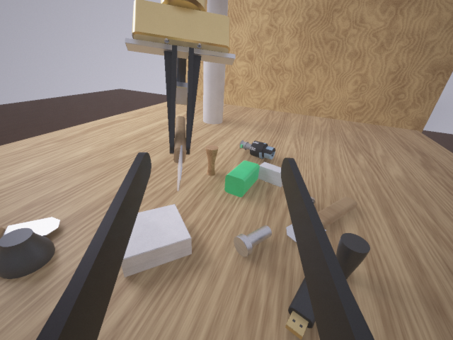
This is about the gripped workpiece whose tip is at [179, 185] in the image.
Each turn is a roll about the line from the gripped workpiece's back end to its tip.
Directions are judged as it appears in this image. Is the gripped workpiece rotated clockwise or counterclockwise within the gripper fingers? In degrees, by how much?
Clockwise, 5°
